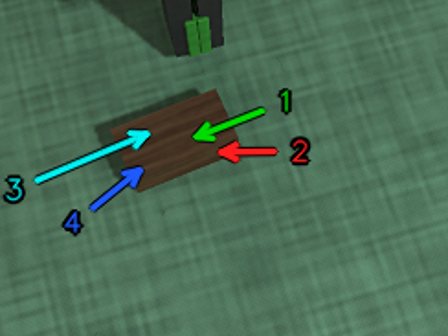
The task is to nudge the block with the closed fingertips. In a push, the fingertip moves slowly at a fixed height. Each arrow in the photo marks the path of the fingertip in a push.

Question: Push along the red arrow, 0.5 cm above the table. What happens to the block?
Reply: It slides along with almost no turn.
